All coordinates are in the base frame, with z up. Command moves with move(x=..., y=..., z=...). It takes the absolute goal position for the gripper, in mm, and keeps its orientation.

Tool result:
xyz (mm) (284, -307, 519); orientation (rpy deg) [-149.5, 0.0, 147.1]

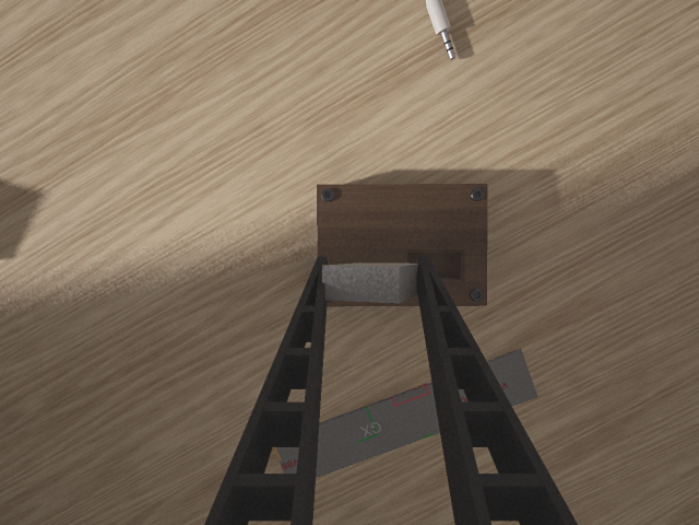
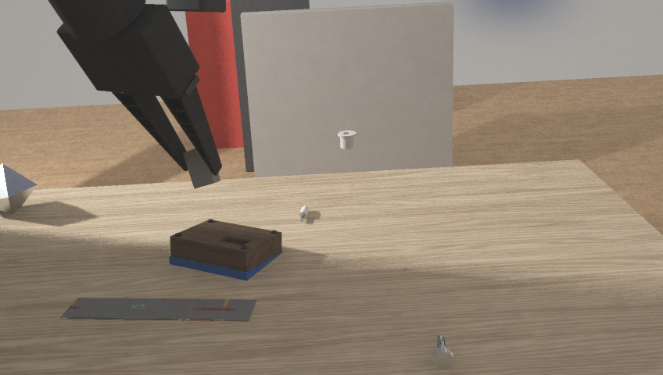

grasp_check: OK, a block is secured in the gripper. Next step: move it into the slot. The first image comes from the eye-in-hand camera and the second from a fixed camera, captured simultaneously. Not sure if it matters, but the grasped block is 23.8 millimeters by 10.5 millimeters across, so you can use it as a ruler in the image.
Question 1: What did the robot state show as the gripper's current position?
(284, -307, 519)
